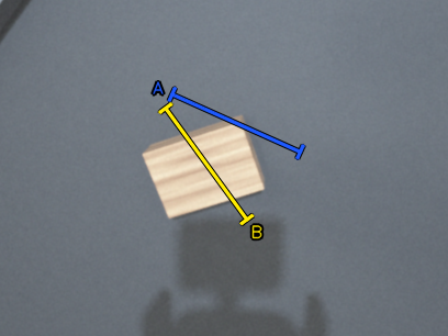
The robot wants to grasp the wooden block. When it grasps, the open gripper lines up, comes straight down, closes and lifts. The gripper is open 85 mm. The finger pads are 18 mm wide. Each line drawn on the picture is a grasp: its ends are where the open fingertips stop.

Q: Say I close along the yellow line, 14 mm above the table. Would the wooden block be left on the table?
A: No
